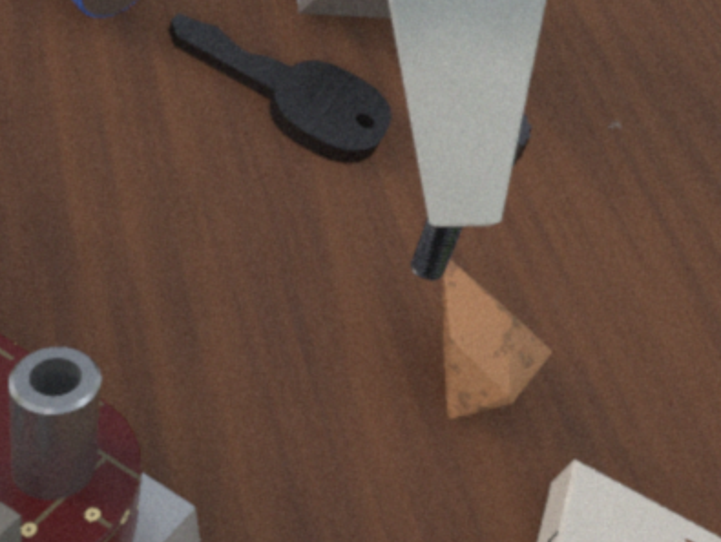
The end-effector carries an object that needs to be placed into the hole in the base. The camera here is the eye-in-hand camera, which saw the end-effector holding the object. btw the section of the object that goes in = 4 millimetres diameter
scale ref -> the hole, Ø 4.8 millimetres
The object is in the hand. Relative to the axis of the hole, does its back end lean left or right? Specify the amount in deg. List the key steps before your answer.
Tip at x=427, y=268
10 mm back along its center line: x=452, y=202
If it were straight, that would be at x=448, y=200
The difference has a component of 4.9 px right
At about 9.43 px/mm, that's 4.9 / 9.43 = 0.5 mm
Its back end leans asin(0.5 / 10) = 3° that way, so its tip points left
Answer: right, 3°
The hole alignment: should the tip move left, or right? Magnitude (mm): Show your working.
Tip at x=427, y=268, hole at x=55, y=376
Gap along the axis ≈ 5.9 mm
Pushed straight in, it lands at x=416, y=305
Its miss has a component of 340.4 px right
Scale that way ≈ 9.7 px/mm
Offset = 340.4 / 9.7 = 35.1 mm
Answer: left, 35.1 mm
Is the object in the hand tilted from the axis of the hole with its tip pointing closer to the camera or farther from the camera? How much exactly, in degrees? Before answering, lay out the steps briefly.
Tip at x=427, y=268
10 mm back along its center line: x=452, y=202
If it were straight, that would be at x=448, y=200
The difference has a component of 1.0 px closer to the camera
At about 6.08 px/mm, that's 1.0 / 6.08 = 0.2 mm
Its back end leans asin(0.2 / 10) = 1° that way, so its tip points farther from the camera
Answer: farther, 1°
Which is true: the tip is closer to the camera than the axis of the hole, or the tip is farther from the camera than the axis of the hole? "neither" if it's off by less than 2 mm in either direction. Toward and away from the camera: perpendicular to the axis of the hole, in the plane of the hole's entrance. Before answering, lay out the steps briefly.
Tip at x=427, y=268, hole at x=55, y=376
Gap along the axis ≈ 5.9 mm
Pushed straight in, it lands at x=416, y=305
Its miss has a component of 121.1 px farther from the camera
Scale that way ≈ 7.16 px/mm
Offset = 121.1 / 7.16 = 16.9 mm
Answer: farther
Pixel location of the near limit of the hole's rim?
x=48, y=396
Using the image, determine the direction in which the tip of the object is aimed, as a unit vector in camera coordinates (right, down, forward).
[-0.29, 0.75, 0.60]
